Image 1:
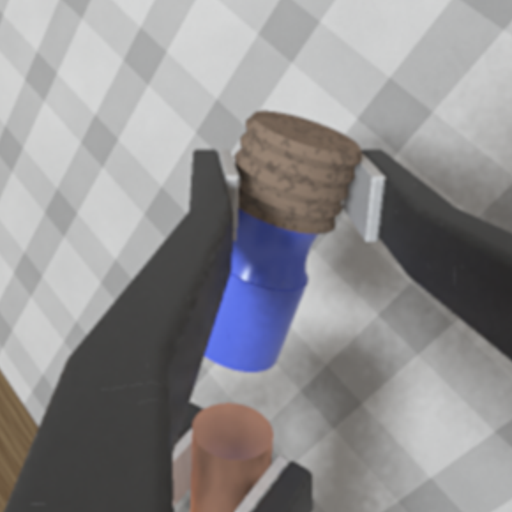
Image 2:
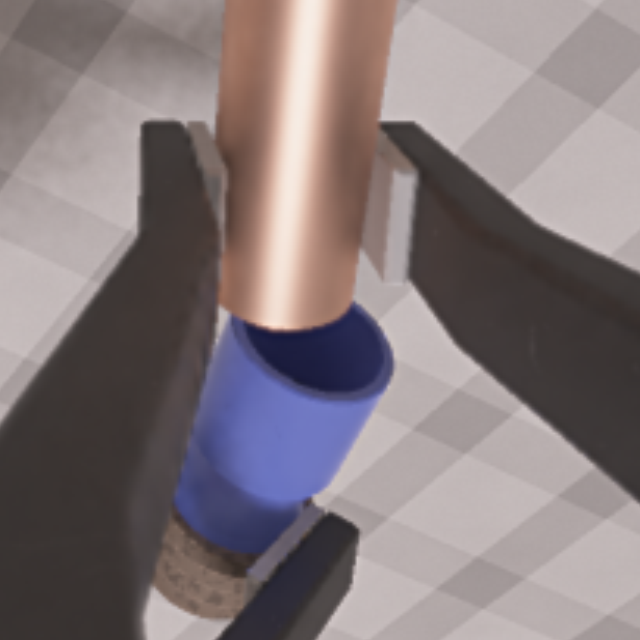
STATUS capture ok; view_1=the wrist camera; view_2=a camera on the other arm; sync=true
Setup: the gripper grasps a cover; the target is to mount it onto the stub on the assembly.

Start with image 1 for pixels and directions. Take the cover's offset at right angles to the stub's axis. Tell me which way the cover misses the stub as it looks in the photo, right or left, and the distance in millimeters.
Left, 1 millimeter
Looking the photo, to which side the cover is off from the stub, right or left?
Left
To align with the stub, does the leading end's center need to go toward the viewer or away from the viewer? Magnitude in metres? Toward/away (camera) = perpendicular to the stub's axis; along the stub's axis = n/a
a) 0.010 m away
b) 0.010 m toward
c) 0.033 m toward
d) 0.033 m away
b
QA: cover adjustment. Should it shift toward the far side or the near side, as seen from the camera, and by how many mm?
Near side, 10 mm
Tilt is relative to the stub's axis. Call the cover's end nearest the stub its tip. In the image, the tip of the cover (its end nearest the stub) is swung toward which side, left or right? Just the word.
left
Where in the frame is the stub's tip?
(232, 429)
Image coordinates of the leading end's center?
(230, 340)
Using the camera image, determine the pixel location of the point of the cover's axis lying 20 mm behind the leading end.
(261, 255)
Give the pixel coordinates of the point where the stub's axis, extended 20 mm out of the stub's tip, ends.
(236, 341)
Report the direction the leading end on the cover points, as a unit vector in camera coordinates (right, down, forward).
[-0.25, 0.91, 0.33]
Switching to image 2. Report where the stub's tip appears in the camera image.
(277, 283)
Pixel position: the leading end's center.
(313, 335)
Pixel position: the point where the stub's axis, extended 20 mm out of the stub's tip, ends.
(261, 425)
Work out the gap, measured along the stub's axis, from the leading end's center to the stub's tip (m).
0.013
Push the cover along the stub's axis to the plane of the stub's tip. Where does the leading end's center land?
(325, 242)
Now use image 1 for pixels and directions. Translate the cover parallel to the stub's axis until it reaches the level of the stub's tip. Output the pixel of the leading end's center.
(228, 394)
